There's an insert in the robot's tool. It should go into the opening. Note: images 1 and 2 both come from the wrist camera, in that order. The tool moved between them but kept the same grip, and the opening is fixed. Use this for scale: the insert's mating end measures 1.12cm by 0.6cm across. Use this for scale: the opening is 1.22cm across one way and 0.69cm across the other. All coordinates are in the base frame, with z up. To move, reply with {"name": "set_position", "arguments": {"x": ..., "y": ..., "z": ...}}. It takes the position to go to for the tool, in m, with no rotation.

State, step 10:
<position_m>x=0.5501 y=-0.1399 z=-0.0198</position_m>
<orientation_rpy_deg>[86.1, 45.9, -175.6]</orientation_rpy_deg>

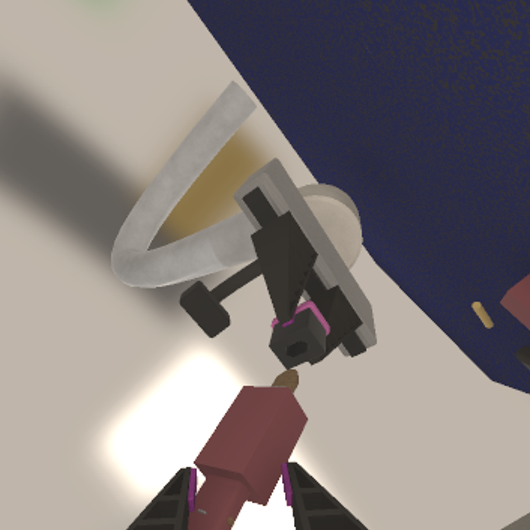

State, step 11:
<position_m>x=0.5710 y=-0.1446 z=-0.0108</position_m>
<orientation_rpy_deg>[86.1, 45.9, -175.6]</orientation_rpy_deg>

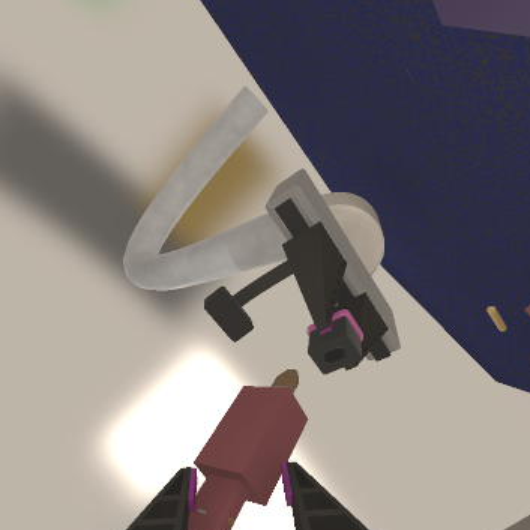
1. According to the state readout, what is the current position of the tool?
x=0.5710 y=-0.1446 z=-0.0108
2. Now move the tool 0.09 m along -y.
{"name": "set_position", "arguments": {"x": 0.5710, "y": -0.2346, "z": -0.0108}}
